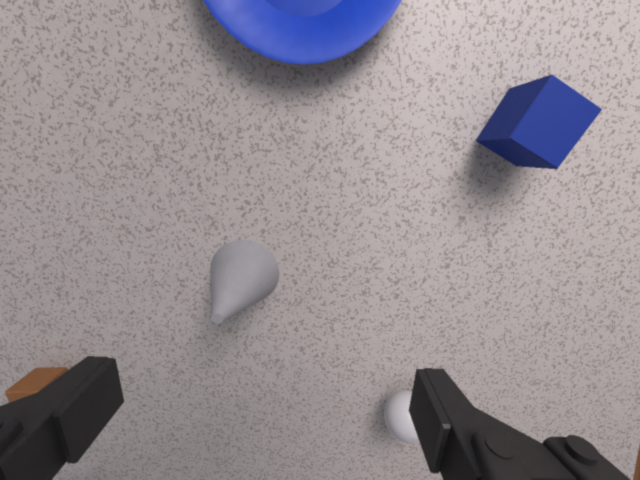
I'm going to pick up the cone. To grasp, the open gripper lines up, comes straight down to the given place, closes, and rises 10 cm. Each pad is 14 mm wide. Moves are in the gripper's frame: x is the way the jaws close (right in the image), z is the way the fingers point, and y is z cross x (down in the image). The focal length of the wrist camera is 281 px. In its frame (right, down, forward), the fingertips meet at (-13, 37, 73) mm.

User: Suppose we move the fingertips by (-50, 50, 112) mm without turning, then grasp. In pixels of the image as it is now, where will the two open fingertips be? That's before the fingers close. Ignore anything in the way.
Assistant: (167, 309) and (277, 313)

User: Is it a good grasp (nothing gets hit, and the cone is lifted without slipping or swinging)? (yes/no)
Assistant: yes

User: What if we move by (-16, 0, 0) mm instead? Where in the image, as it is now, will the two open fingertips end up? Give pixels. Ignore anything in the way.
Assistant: (57, 377) and (350, 387)

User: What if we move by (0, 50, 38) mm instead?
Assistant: (197, 403) and (367, 409)

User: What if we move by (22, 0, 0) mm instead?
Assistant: (207, 382) and (493, 392)

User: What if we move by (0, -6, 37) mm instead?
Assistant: (183, 290) and (383, 298)
